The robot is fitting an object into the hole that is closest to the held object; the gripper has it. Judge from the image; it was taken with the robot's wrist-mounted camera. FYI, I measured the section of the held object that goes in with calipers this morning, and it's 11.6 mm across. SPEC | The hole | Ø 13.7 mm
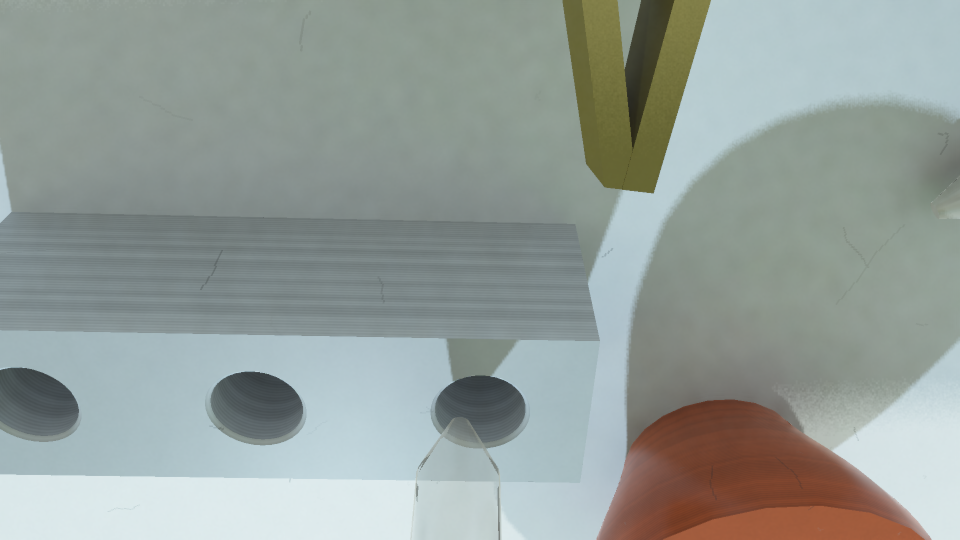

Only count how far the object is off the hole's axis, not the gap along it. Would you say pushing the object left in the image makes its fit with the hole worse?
Yes

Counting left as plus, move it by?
-3.0 mm
